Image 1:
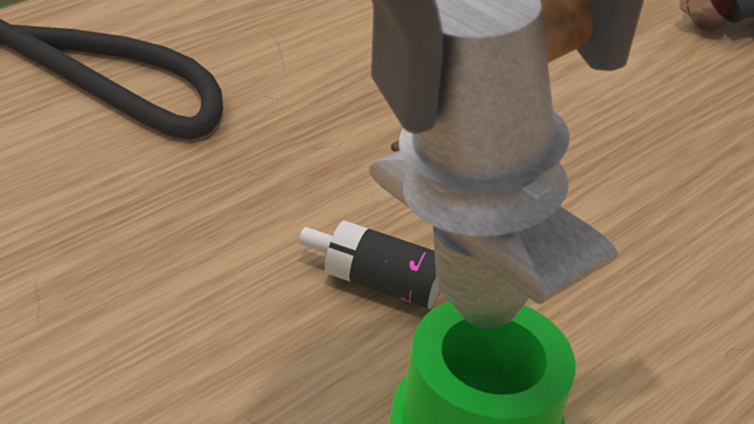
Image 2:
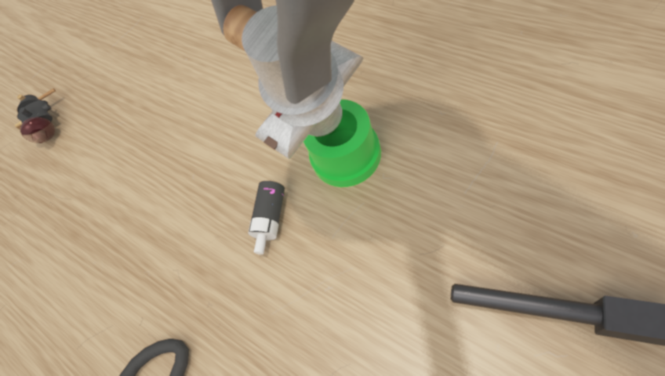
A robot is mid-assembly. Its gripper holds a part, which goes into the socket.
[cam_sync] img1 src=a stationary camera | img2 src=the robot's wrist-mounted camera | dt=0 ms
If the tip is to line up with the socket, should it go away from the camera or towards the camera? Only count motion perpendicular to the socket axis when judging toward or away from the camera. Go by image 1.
Towards
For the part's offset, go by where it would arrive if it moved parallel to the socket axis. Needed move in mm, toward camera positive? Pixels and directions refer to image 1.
3.2 mm
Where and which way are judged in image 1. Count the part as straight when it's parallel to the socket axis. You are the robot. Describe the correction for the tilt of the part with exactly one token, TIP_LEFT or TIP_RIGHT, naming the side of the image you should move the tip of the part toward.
TIP_LEFT
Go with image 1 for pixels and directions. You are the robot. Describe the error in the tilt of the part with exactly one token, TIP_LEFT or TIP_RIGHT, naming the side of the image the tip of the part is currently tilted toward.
TIP_RIGHT
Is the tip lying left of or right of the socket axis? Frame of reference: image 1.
Left
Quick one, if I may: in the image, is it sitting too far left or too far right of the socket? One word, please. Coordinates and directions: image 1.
left
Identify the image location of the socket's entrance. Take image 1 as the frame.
[494, 353]
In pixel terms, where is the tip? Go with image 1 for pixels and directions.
[488, 307]
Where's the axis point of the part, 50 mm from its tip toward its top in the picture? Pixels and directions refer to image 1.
[482, 101]
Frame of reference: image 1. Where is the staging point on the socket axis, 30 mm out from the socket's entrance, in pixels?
[519, 246]
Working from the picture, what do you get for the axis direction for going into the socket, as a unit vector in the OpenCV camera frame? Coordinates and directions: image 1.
[-0.10, 0.76, 0.64]
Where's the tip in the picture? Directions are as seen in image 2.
[324, 122]
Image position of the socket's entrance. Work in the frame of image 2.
[335, 127]
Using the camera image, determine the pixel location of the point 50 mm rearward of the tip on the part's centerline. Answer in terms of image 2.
[290, 65]
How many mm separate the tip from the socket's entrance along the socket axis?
9.5 mm
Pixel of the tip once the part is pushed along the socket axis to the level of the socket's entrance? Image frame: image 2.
[328, 133]
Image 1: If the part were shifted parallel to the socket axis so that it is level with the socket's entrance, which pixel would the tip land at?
[481, 339]
